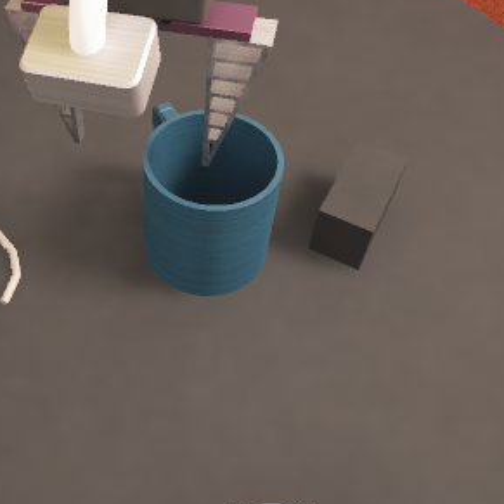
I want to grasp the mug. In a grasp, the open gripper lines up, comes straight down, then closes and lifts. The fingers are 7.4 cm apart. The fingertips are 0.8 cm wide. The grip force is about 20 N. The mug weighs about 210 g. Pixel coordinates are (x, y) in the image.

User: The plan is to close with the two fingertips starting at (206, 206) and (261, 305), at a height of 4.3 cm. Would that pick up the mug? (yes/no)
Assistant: yes
